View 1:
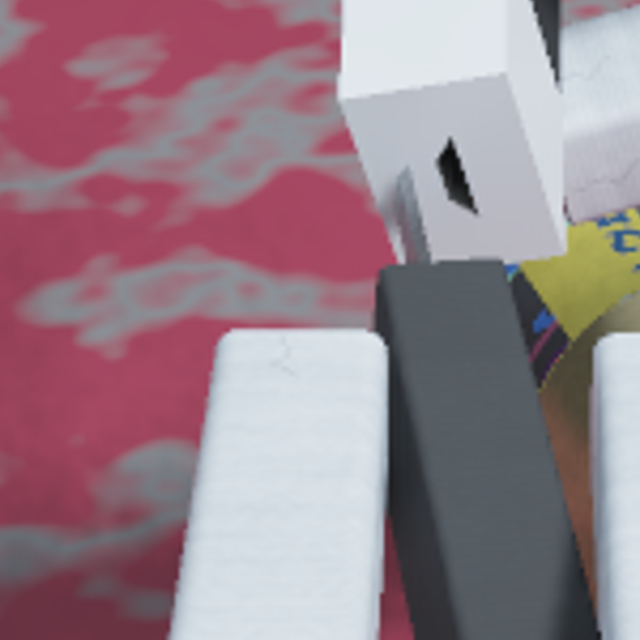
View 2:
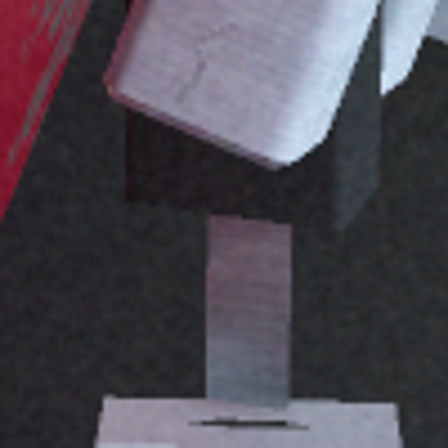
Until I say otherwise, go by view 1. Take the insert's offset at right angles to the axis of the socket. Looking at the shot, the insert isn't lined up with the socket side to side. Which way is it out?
Left
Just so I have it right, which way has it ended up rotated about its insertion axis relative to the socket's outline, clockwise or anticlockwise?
Clockwise
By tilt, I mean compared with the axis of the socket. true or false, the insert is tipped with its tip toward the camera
false
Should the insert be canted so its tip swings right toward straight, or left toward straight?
Right
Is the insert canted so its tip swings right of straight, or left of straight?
Left
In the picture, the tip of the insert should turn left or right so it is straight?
right
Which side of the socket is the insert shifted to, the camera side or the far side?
The far side, 0.9 mm.
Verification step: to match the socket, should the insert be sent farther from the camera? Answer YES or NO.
NO
